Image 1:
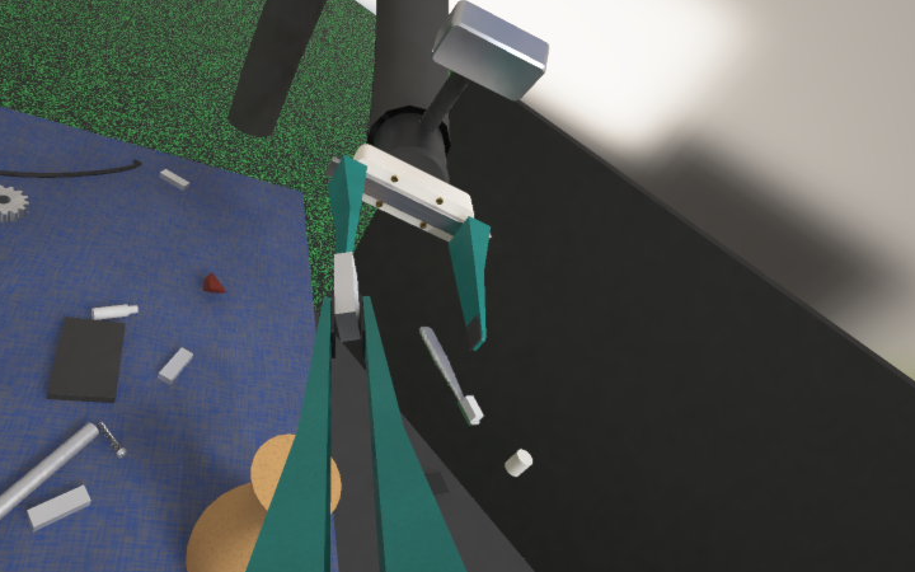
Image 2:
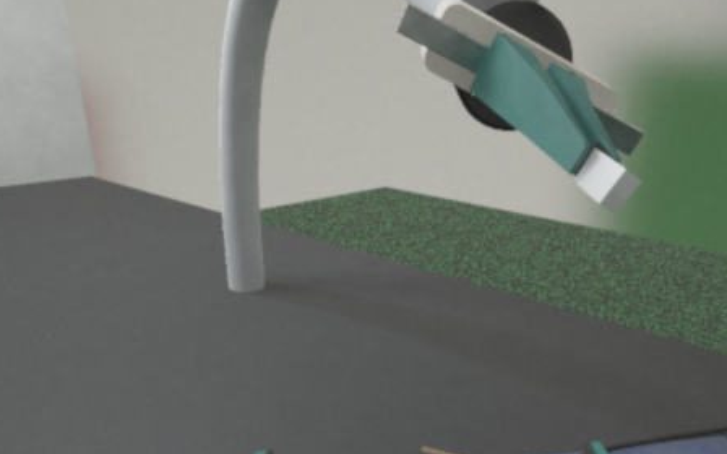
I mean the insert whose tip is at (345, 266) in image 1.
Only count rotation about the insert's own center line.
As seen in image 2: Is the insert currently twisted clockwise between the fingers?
Yes

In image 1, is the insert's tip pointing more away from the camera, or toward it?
Away
